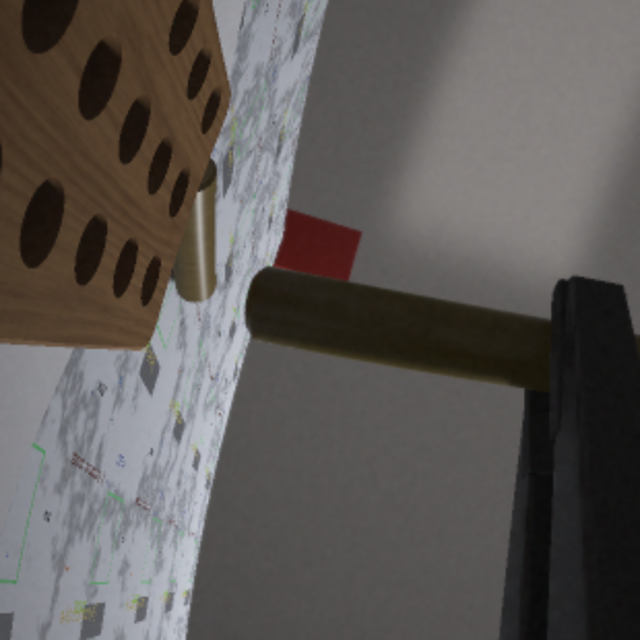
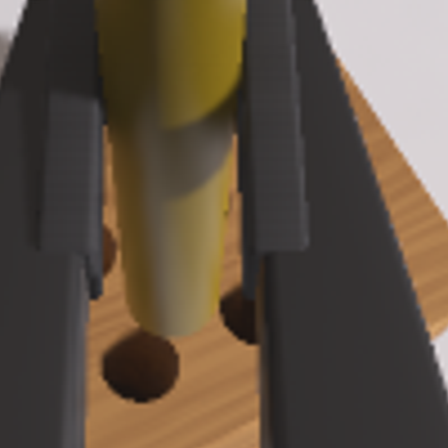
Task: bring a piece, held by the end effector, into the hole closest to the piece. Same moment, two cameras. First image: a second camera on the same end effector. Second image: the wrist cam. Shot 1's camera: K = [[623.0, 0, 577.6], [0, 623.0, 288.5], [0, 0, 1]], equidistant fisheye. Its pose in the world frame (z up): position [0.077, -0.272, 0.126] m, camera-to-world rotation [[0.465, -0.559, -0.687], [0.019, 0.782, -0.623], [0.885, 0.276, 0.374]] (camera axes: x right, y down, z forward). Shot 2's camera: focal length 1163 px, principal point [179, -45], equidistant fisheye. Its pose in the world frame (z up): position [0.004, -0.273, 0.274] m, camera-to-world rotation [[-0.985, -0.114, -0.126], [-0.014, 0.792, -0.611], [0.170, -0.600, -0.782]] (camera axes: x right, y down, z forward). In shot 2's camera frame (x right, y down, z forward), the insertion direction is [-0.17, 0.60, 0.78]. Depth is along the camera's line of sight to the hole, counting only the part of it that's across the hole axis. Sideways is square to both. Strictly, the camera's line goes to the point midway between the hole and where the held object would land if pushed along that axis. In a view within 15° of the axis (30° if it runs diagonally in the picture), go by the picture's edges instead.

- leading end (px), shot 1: [252, 301]
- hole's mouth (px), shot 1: [91, 249]
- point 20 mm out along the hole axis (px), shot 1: [183, 279]
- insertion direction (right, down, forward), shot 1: [-0.89, -0.28, -0.37]
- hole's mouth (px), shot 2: [140, 364]
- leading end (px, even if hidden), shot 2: [172, 298]
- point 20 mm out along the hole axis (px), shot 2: [157, 328]
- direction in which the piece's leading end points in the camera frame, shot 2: [0.00, 0.61, 0.79]
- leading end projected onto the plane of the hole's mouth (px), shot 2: [139, 364]
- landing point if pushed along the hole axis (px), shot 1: [91, 249]
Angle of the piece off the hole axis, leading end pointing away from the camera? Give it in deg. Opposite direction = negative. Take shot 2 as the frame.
3.9
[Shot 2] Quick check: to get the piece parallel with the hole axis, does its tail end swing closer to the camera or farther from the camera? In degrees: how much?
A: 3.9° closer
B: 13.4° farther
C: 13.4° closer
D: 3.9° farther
D
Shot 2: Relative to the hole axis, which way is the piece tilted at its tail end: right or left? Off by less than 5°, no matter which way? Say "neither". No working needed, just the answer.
left
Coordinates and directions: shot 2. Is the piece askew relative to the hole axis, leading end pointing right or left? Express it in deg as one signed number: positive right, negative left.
8.7
